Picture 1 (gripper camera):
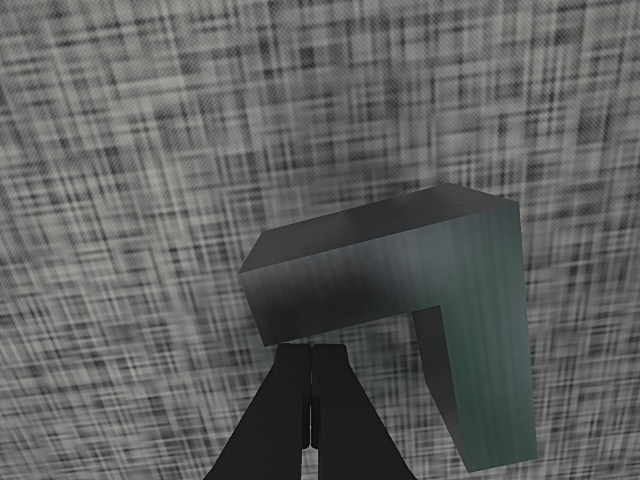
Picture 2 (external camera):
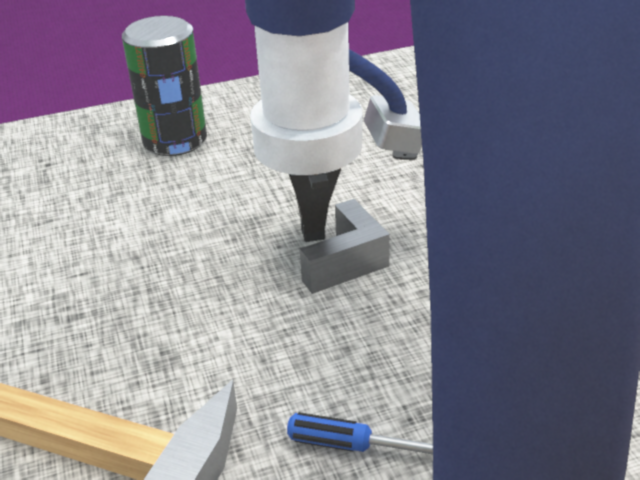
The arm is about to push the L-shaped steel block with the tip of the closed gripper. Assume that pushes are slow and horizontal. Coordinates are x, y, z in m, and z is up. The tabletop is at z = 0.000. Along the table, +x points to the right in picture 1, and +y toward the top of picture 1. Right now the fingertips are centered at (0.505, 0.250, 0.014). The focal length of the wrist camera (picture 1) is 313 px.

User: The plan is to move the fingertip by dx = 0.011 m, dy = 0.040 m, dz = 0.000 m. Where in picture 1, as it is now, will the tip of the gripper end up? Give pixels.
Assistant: (351, 241)

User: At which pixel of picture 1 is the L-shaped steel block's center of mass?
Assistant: (415, 299)

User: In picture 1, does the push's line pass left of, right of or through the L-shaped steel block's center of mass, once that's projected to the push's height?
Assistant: Left of it

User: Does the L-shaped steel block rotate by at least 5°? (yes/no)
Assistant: yes
